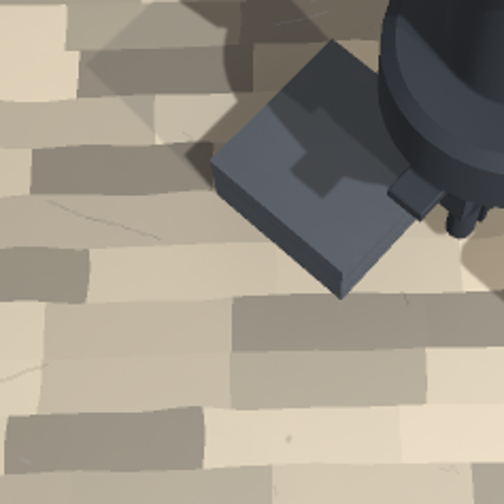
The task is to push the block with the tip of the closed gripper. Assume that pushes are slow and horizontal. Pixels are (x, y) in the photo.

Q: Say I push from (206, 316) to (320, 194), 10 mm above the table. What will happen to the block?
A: It slides along with almost no turn.
